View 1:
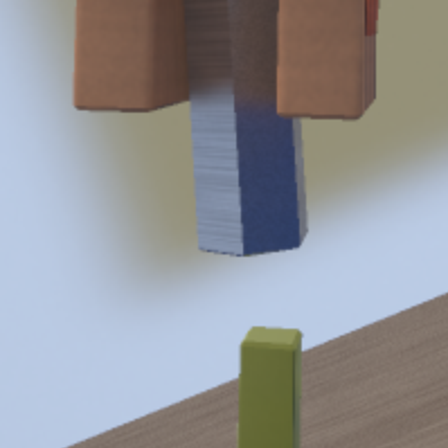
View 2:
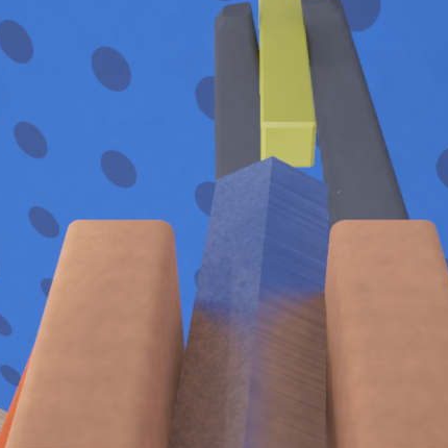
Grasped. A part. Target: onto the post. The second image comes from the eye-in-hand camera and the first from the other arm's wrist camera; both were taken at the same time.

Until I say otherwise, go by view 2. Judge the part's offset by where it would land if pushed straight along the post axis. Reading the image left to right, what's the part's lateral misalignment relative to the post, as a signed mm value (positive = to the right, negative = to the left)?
-2 mm
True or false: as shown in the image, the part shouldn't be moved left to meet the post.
True
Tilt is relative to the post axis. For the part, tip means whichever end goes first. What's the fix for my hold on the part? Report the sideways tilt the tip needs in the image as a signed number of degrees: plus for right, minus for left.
-4.7°
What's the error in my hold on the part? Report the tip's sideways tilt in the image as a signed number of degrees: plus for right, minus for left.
4.7°
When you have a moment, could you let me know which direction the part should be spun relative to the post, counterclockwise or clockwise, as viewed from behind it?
Counterclockwise
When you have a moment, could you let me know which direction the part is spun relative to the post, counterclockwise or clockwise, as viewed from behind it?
Clockwise
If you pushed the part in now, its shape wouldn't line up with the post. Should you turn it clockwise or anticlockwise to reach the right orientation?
Turn it anticlockwise.
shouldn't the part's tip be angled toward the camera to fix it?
no
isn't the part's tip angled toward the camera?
yes
